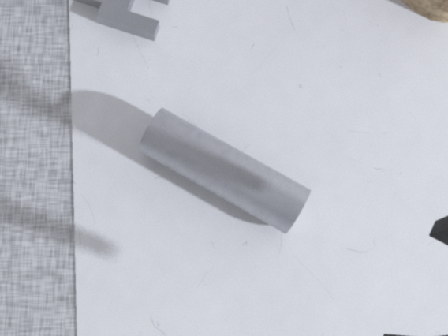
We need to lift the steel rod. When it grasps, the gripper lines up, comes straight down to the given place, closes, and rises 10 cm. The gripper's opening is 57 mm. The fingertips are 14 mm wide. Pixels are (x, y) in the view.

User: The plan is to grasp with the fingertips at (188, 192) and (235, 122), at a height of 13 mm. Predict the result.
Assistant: It's held firmly, and lifts cleanly.
